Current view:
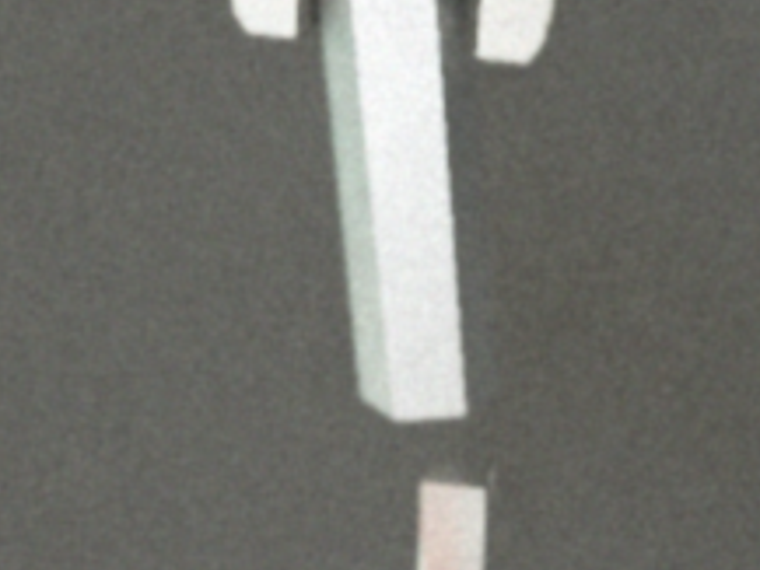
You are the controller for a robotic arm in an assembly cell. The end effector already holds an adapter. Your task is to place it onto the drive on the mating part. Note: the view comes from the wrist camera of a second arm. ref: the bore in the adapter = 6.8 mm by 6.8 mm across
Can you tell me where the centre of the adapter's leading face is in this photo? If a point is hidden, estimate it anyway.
(430, 394)

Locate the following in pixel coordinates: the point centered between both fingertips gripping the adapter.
(390, 40)

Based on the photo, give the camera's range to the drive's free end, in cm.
15.9 cm

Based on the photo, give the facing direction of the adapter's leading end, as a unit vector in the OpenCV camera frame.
[0.09, 0.89, 0.45]

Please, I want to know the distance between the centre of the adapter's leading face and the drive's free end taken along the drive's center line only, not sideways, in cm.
0.60

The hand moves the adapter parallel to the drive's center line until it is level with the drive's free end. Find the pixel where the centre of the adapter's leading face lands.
(429, 447)

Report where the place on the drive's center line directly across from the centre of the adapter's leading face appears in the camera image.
(459, 418)

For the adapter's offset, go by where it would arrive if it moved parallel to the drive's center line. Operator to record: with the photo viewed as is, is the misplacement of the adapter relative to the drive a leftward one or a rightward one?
Leftward

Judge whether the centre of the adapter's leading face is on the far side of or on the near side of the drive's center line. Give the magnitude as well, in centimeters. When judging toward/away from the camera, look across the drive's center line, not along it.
0.59 cm to the far side

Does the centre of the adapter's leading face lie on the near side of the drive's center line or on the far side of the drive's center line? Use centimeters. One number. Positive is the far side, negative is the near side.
0.59

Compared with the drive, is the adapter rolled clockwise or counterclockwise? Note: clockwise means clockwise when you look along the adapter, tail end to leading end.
clockwise

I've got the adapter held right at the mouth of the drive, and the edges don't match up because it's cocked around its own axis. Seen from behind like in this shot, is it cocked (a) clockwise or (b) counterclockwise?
a

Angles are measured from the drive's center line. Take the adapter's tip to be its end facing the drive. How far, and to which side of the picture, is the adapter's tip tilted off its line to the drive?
5° to the right

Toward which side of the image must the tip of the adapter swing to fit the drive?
Left
